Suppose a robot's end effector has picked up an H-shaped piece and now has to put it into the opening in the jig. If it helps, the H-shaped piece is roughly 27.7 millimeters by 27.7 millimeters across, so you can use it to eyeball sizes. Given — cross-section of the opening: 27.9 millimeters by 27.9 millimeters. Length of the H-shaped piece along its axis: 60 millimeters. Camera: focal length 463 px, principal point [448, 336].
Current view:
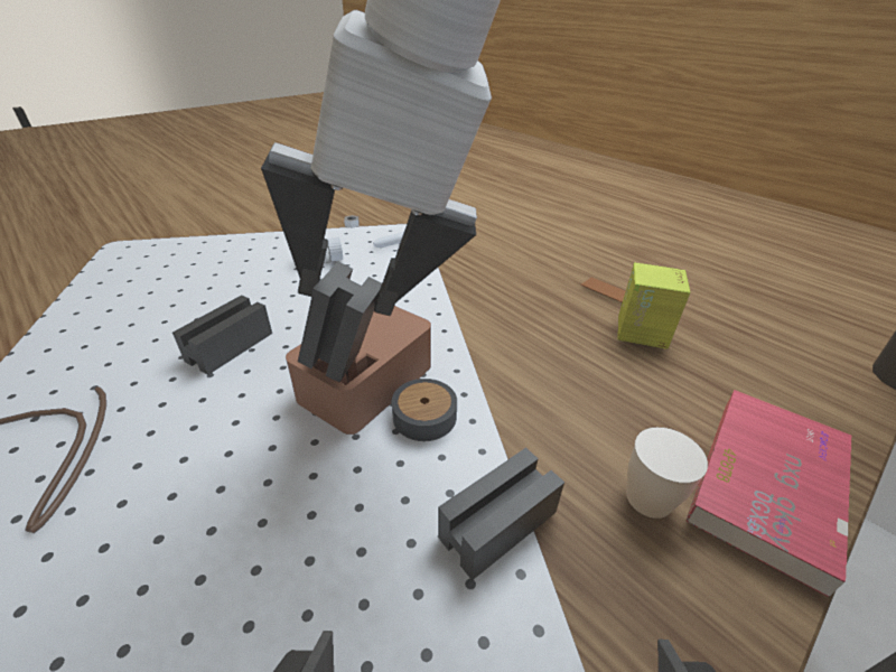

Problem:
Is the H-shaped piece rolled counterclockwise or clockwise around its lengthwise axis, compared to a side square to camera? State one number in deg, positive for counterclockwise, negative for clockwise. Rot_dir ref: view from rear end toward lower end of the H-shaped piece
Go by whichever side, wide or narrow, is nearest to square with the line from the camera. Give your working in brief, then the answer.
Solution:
Across its lower end, its midline runs from [308, 347] to [349, 367]
Square to the camera, that would run from [306, 351] to [351, 362]
So it's rolled about 15° clockwise
Answer: -15

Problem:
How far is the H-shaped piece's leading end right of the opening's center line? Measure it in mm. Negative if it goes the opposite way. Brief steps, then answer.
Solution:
Lower end at [329, 357], opening at [345, 362]
Gap along the axis ≈ 7.5 mm
Pushed straight in, it lands at [330, 366]
Its miss has a component of 15.0 px left
Scale that way ≈ 1.65 px/mm
Offset = 15.0 / 1.65 = 9.1 mm
Answer: -9.1

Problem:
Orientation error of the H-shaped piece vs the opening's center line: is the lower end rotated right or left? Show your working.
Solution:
Lower end at [329, 357]
50 mm back along its center line: [346, 299]
If it were straight, that would be at [317, 286]
The difference has a component of 26.5 px right
At about 1.9 px/mm, that's 26.5 / 1.9 = 13.9 mm
Its rear end leans asin(13.9 / 50) = 16° that way, so its lower end points left
Answer: Left

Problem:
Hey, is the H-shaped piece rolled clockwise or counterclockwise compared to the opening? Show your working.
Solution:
Across its lower end, its midline runs from [308, 347] to [349, 367]
Matched to the opening, that would run from [313, 342] to [345, 371]
So it's rolled about 20° counterclockwise
Answer: Counterclockwise

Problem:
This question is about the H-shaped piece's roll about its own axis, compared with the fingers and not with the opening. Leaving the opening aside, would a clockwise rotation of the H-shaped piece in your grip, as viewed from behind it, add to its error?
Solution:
Yes

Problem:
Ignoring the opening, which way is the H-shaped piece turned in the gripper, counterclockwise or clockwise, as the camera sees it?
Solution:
It's turned clockwise in the gripper.

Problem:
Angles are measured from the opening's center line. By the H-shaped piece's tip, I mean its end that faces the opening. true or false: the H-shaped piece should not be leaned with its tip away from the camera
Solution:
true

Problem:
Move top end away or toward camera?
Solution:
away

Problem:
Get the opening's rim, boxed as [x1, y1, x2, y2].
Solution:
[313, 345, 377, 382]

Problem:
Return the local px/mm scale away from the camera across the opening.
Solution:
1.0

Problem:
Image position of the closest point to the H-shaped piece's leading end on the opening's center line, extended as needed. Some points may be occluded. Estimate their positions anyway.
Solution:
[344, 353]
